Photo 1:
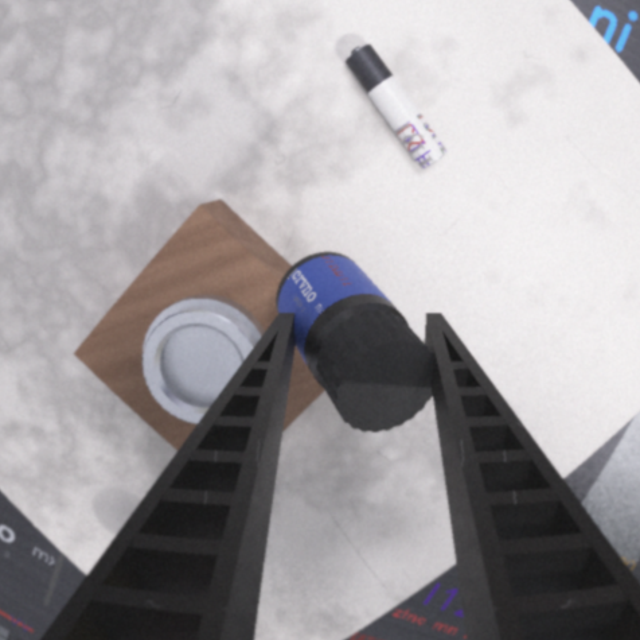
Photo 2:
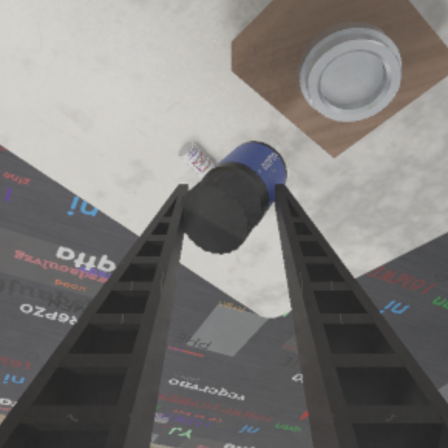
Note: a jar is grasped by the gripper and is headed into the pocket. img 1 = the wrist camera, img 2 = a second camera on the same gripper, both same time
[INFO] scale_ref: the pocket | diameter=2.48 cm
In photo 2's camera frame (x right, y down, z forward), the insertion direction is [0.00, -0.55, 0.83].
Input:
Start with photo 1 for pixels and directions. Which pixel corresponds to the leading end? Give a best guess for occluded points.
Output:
[318, 291]
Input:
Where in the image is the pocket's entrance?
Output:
[199, 369]
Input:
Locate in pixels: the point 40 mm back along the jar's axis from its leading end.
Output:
[384, 381]
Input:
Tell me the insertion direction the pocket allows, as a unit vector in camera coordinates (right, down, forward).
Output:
[0.00, -0.09, 1.00]
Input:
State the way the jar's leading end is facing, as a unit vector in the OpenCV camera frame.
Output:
[-0.37, -0.35, 0.86]
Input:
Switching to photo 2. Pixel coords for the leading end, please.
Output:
[258, 168]
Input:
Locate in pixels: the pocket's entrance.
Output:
[354, 83]
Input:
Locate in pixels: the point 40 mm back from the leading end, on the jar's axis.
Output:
[215, 216]
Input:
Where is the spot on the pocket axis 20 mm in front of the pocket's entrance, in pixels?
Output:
[368, 111]
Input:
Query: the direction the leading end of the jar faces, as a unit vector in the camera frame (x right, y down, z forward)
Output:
[0.37, -0.26, 0.89]
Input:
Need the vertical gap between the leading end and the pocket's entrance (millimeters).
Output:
17.2 mm
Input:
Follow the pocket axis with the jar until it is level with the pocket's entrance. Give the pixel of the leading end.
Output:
[256, 141]
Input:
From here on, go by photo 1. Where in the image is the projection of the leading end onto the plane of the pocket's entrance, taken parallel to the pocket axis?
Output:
[322, 278]
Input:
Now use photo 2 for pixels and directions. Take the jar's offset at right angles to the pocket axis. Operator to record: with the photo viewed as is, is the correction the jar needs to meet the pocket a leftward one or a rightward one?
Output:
Rightward
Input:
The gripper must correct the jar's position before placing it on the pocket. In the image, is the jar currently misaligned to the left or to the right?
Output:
To the left
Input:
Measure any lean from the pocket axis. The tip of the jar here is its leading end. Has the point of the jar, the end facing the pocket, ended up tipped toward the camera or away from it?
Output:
Away from it
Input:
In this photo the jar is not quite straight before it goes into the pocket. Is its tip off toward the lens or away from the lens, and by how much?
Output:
Away from the lens, 23.1°
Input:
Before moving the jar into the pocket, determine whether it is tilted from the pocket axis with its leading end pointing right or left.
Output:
right
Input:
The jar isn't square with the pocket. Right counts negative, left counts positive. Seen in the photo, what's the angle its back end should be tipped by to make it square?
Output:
-15.8°
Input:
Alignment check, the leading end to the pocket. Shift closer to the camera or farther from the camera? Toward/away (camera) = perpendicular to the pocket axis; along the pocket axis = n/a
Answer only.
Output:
closer
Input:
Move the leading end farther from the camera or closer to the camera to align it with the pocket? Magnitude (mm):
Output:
closer, 14.7 mm
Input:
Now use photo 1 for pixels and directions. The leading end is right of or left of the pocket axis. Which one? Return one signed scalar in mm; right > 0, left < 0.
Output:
35.8
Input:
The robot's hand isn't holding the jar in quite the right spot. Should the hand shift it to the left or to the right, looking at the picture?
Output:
It should shift it to the left.
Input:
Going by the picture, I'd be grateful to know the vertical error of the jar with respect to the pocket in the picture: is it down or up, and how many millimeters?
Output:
Up, 26.8 mm
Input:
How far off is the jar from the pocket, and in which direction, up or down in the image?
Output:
26.8 mm up
